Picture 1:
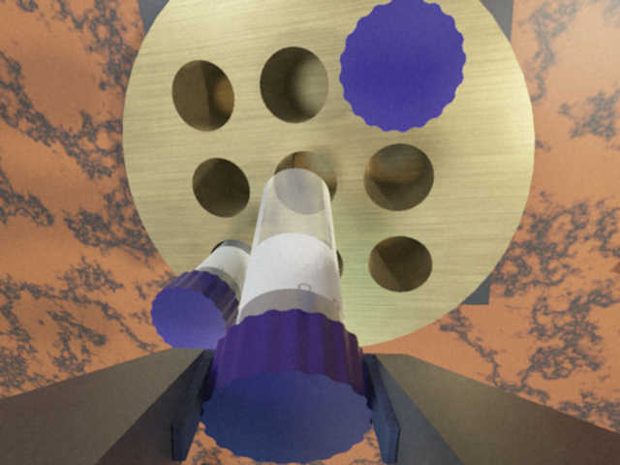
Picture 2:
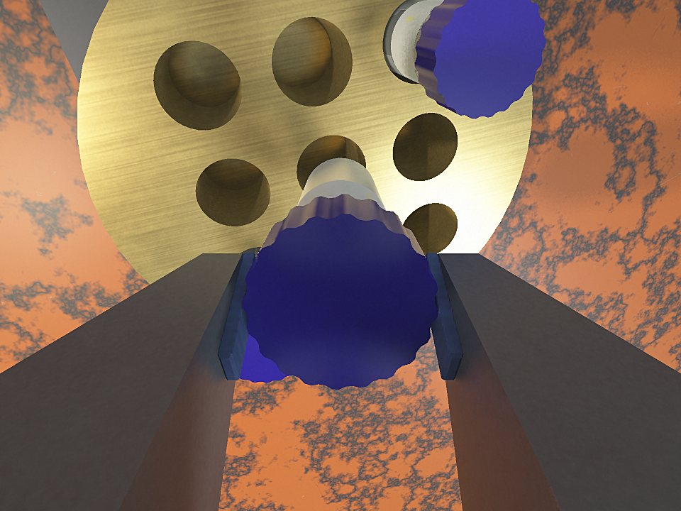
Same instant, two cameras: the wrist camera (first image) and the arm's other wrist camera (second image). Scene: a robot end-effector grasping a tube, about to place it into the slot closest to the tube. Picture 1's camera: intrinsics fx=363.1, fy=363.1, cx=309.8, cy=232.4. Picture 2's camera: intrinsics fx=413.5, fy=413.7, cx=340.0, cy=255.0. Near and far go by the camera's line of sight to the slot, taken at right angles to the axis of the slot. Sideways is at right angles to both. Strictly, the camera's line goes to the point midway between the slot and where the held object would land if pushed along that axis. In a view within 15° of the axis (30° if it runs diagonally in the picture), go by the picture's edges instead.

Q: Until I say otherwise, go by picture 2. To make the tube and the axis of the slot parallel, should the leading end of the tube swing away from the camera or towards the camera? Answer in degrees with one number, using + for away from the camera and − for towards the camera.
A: -15.7
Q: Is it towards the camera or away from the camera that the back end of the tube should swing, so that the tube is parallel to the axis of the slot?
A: away
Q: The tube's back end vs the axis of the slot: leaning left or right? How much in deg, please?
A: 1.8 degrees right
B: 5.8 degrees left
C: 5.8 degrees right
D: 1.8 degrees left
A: B
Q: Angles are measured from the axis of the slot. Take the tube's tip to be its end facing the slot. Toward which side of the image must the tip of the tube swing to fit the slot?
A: Left
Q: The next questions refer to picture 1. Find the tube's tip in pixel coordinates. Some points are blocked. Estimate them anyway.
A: (296, 197)
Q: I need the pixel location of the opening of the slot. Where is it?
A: (304, 183)
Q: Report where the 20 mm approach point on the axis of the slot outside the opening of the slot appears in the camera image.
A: (293, 196)
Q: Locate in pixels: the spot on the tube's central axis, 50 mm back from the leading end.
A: (292, 286)
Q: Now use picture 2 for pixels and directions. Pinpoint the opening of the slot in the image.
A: (331, 170)
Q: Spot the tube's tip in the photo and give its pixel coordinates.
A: (340, 193)
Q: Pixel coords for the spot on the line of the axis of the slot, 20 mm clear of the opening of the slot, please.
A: (343, 189)
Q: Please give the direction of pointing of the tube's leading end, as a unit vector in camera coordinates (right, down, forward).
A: [0.00, -0.35, 0.94]
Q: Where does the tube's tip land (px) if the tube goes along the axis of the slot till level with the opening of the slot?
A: (328, 171)
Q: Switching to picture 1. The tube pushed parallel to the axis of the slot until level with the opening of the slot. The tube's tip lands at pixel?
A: (308, 183)
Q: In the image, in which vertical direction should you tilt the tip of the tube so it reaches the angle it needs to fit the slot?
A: Down
